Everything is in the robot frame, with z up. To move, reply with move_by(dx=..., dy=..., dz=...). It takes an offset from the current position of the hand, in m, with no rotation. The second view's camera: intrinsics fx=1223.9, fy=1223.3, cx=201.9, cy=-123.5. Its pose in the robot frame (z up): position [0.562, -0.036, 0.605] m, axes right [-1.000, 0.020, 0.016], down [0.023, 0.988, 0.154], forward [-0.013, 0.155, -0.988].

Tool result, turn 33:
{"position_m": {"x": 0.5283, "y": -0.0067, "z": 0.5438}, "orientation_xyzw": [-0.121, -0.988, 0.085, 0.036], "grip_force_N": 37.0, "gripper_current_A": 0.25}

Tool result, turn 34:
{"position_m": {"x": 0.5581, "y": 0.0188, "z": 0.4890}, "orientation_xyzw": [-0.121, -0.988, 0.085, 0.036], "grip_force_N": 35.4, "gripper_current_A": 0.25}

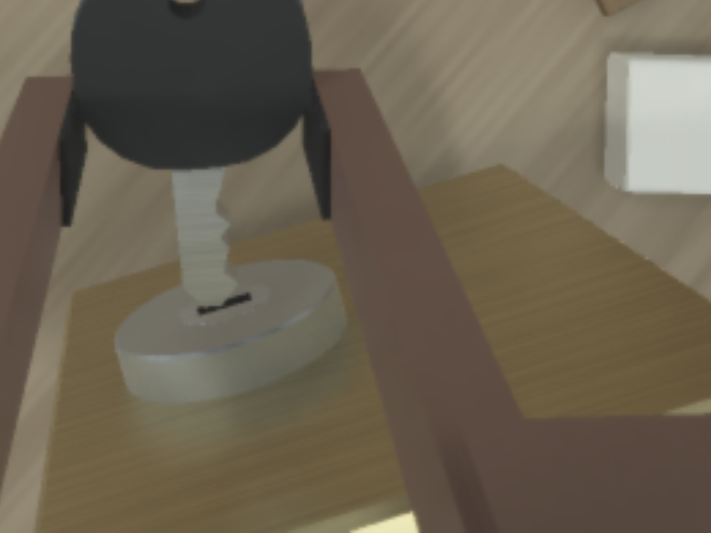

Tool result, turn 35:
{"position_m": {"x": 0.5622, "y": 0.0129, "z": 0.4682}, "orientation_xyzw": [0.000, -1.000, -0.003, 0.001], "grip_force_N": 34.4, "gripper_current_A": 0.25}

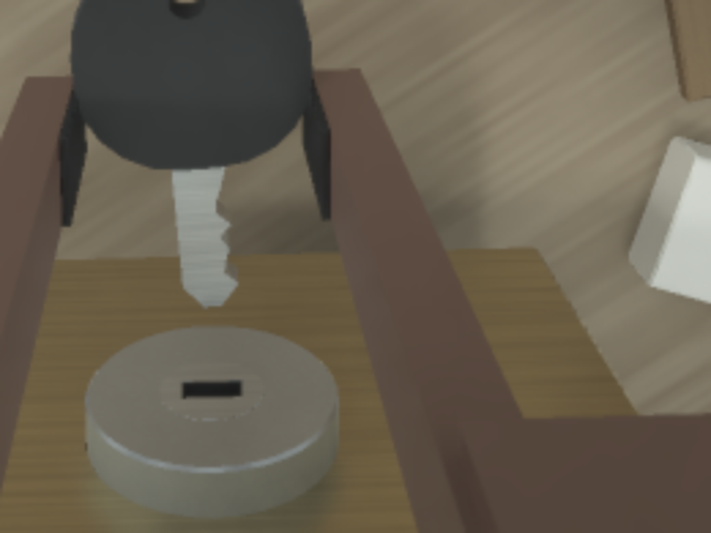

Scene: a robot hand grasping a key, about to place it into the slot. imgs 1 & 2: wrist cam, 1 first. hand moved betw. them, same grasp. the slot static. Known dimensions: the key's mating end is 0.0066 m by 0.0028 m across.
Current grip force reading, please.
34.4 N
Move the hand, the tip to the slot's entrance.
move_by(dx=0.0003, dy=0.0122, dz=-0.0007)
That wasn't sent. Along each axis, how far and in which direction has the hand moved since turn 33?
{"x": 0.0339, "y": 0.0196, "z": -0.0756}
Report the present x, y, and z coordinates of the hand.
{"x": 0.5622, "y": 0.0129, "z": 0.4682}
